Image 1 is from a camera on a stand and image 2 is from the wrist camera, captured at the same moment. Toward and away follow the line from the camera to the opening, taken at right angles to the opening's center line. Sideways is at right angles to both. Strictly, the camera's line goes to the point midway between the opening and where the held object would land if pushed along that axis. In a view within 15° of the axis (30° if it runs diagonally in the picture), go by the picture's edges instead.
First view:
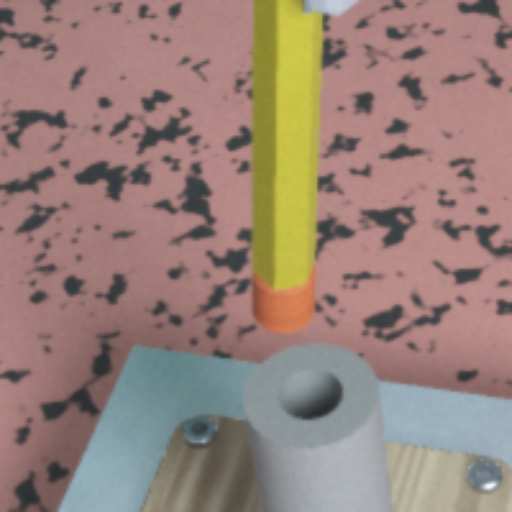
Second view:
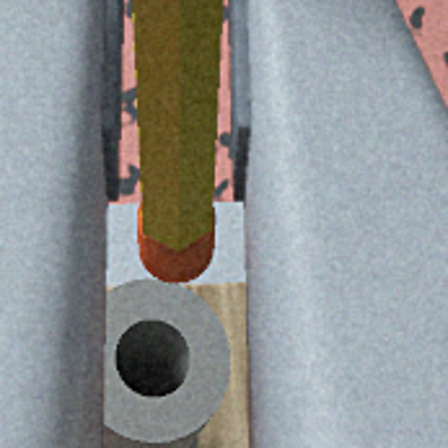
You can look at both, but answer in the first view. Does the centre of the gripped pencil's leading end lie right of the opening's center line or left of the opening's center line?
left

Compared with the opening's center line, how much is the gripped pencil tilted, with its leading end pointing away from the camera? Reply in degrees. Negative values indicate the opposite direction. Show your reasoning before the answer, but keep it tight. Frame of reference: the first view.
If it were straight, the gripped pencil would be seen about 44° from end-on
It's seen about 37° from end-on
Its back end leans 44 - 37 = 7° closer to the camera, so its leading end points farther from the camera
Final answer: 7

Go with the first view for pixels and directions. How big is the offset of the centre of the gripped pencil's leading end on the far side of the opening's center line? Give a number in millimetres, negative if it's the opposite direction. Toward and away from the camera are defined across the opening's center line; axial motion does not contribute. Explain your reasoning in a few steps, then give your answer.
The first view: leading end at x=283, y=311, opening at x=310, y=394
The second view: leading end at x=176, y=250, opening at x=152, y=357
Let g be the gap along the axis, d the offset away from the first view's camera, and s the offset to the right in the first view
s ≈ -2.2 mm
In the first view it looks 11.5 mm out along the axis: 0.67 g + 0.74 d = 11.5
In the second view it looks 11.4 mm out along the axis: 0.29 g - 0.57 d - 0.77 s = 11.4
Solving: g = 23.0 mm, d = -5.3 mm
Final answer: -5.3

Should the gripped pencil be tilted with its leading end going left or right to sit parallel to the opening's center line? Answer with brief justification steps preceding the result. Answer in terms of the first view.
Leading end at x=283, y=311
50 mm back along its center line: x=287, y=58
If it were straight, that would be at x=240, y=28
The difference has a component of 41.8 px right
At about 8.14 px/mm, that's 41.8 / 8.14 = 5.1 mm
Its back end leans asin(5.1 / 50) = 6° that way, so its leading end points left
Final answer: right

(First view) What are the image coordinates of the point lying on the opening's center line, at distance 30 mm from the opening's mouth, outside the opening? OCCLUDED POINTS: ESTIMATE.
x=289, y=245

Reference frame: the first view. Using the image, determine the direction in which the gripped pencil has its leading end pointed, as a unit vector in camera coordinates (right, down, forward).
[-0.03, 0.75, 0.66]

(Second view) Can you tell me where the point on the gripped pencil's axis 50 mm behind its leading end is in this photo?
x=176, y=17

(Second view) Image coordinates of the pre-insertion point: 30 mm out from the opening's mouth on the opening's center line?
x=190, y=283

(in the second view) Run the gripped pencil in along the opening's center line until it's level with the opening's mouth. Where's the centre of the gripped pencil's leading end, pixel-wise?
x=149, y=310

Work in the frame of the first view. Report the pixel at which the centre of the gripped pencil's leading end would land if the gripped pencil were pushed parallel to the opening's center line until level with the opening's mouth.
x=300, y=425

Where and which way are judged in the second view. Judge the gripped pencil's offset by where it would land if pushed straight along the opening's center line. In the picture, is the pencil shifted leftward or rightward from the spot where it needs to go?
It's shifted leftward.
